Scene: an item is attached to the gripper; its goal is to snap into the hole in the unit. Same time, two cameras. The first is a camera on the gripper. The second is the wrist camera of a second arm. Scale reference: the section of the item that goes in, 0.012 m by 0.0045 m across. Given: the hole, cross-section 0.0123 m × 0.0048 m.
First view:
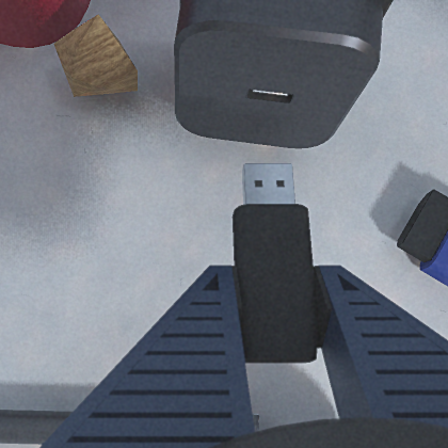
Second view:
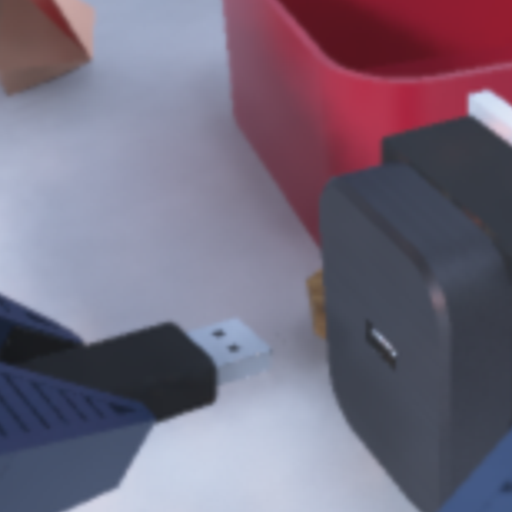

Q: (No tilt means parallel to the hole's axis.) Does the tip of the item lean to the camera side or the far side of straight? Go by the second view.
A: It leans to the far side, by 11°.
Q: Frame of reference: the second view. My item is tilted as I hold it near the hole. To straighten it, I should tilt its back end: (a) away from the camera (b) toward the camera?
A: a
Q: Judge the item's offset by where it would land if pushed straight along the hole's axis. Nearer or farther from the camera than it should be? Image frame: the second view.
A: nearer
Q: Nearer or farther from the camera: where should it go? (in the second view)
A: farther
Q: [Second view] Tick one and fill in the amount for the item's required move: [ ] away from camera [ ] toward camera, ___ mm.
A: Away from camera, 7 mm
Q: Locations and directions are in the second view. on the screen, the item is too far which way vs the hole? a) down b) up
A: b
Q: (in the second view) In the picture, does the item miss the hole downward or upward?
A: It misses upward in the picture.
